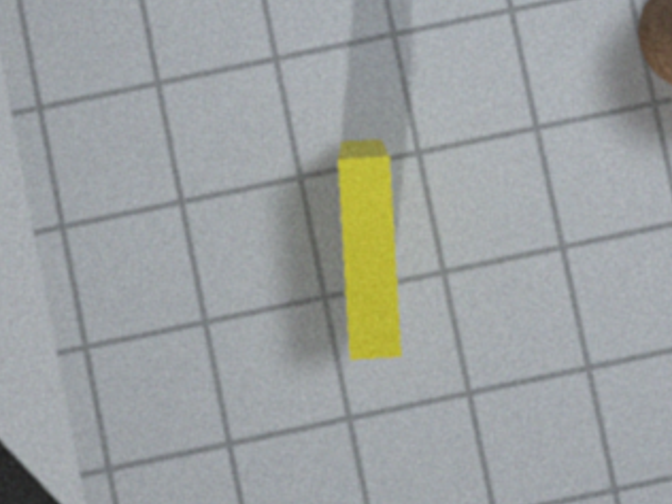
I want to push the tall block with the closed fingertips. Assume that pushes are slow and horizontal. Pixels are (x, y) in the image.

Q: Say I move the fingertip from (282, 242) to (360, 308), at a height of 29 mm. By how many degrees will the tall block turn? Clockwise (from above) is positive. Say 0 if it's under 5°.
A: -18
